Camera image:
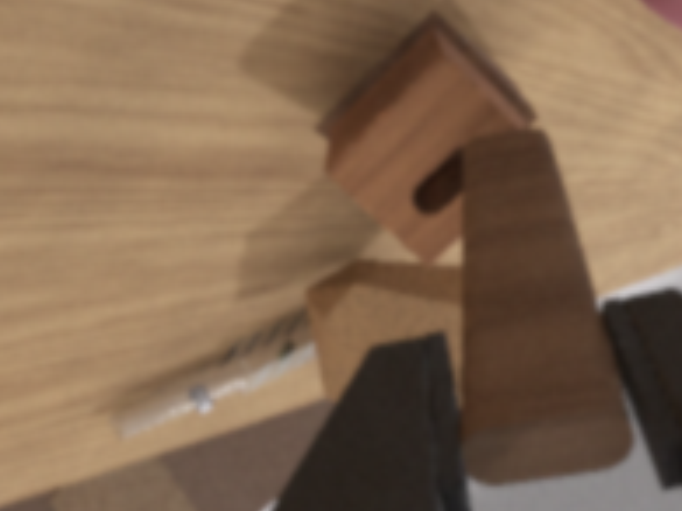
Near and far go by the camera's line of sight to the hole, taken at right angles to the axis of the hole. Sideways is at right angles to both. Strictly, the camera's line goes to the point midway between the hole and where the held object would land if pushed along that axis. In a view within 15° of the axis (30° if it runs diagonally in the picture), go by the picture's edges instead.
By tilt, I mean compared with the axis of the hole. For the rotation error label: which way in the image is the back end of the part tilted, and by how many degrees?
Left, 5°
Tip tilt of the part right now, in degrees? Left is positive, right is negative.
-5°
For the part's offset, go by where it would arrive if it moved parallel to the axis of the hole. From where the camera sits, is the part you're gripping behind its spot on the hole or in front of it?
In front
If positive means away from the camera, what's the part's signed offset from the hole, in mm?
-2.1 mm
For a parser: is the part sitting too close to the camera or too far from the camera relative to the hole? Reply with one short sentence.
It is too close to the camera.
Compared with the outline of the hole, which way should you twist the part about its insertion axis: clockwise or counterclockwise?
Twist it counterclockwise.
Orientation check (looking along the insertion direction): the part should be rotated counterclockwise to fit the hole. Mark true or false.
True
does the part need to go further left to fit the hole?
yes
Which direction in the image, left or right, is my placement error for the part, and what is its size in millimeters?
Right, 11.6 mm
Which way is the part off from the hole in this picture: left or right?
right
